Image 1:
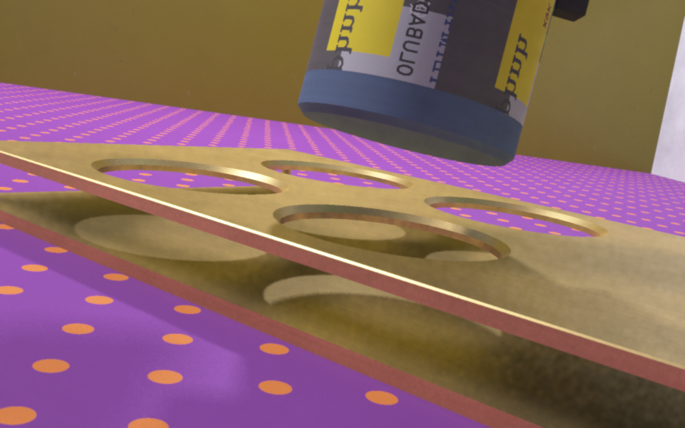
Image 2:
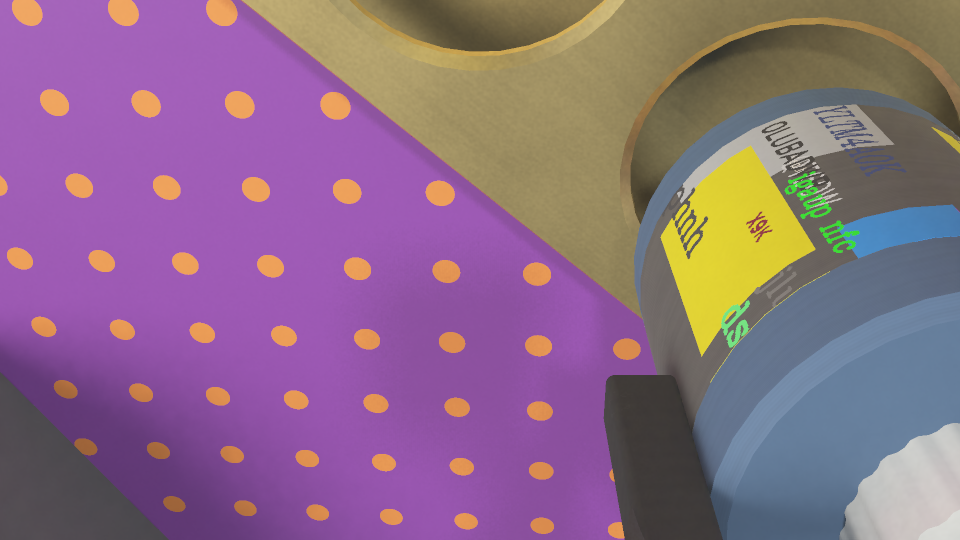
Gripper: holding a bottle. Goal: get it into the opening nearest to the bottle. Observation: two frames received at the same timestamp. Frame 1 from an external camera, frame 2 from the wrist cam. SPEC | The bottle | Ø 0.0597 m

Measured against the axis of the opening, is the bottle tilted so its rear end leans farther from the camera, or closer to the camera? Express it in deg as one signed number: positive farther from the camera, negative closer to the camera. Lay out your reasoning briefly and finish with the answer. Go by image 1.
If it were straight, the bottle would be seen about 87° from end-on
It's seen about 95° from end-on
Its rear end leans 95 - 87 = 8° farther from the camera, so its leading end points closer to the camera
Final answer: 8
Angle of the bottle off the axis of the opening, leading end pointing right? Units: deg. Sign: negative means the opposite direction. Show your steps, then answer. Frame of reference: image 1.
Leading end at [402, 140]
30 mm back along its center line: [430, 32]
If it were straight, that would be at [420, 27]
The difference has a component of 10.9 px right
At about 3.76 px/mm, that's 10.9 / 3.76 = 2.9 mm
Its rear end leans asin(2.9 / 30) = 6° that way, so its leading end points left
Final answer: -6
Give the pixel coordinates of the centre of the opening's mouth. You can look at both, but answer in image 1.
[391, 229]
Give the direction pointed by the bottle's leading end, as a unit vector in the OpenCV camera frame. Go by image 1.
[-0.25, 0.97, 0.02]
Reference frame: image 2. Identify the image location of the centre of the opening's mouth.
[793, 182]
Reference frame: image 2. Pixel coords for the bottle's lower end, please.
[807, 252]
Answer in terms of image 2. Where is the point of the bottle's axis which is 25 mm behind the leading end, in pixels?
[851, 326]
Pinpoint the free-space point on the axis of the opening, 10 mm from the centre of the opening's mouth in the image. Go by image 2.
[800, 209]
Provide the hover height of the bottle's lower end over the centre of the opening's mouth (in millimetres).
24.6
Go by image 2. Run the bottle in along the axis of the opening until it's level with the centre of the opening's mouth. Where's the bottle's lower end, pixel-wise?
[790, 180]
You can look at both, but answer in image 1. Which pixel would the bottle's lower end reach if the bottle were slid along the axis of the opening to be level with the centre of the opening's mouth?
[388, 228]
